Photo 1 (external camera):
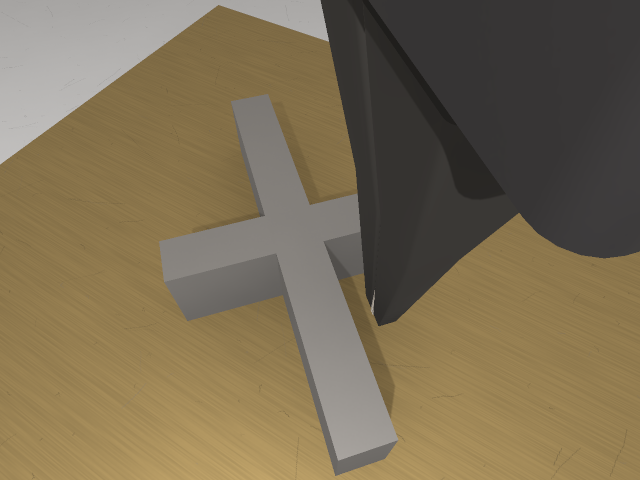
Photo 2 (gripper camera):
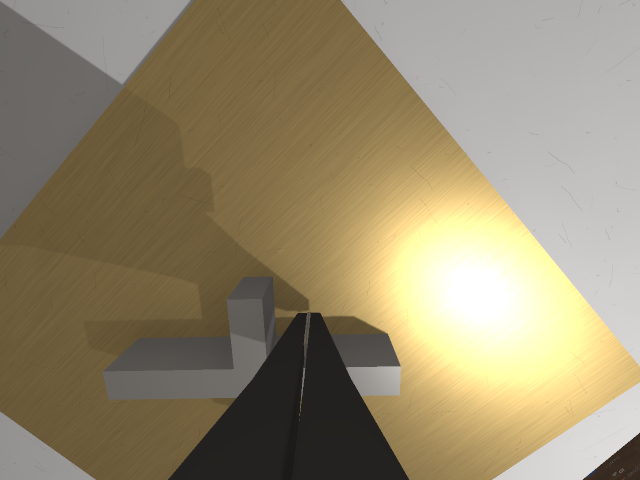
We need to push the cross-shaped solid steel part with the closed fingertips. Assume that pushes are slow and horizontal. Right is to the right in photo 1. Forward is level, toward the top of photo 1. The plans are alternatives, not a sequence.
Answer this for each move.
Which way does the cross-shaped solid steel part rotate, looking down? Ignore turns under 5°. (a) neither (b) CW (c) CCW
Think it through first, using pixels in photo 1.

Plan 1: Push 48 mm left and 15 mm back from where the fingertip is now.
Center of mass: (295, 251)
Path: (380, 309) to (253, 346)
Looking along the push, its line passes 30 mm left of the center of mass.
Pushing on the left turns it clockwise.
Answer: b

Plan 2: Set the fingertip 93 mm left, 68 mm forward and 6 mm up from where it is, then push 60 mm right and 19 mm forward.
Center of mass: (295, 251)
Path: (169, 170) to (301, 142)
Looking along the push, its line passes 62 mm left of the center of mass.
Pushing on the left turns it clockwise.
Answer: b

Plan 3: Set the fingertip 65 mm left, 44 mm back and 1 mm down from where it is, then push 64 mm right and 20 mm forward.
Center of mass: (295, 251)
Path: (196, 432) to (382, 374)
Looking along the push, its line passes 54 mm right of the center of mass.
Pushing on the right turns it counterclockwise.
Answer: c

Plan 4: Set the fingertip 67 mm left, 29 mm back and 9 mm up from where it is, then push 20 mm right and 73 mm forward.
Center of mass: (295, 251)
Path: (189, 377) to (264, 206)
Looking along the push, its line passes 20 mm left of the center of mass.
Pushing on the left turns it clockwise.
Answer: b

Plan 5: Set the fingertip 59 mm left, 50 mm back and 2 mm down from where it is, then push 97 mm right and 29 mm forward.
Center of mass: (295, 251)
Path: (212, 450) to (488, 362)
Looking along the push, its line passes 61 mm right of the center of mass.
Pushing on the right turns it counterclockwise.
Answer: c

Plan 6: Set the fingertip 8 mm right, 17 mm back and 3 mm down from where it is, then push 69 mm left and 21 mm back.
Center of mass: (295, 251)
Path: (403, 355) to (209, 414)
Looking along the push, its line passes 49 mm left of the center of mass.
Pushing on the left turns it clockwise.
Answer: b
